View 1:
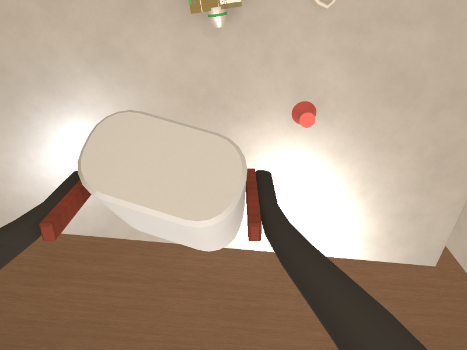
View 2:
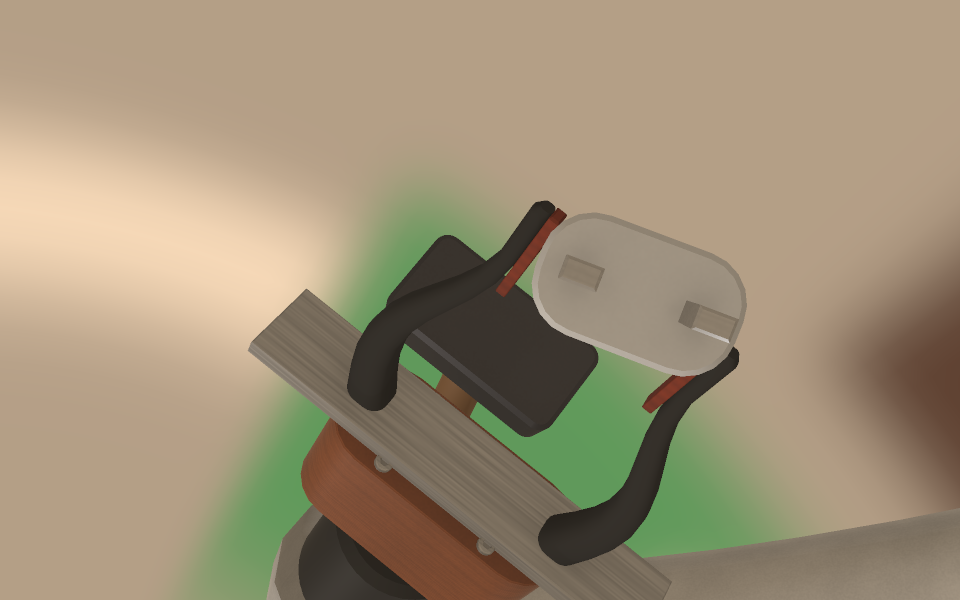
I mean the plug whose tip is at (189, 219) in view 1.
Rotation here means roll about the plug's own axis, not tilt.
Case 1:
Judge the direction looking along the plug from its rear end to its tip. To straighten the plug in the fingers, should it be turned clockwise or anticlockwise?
Anticlockwise
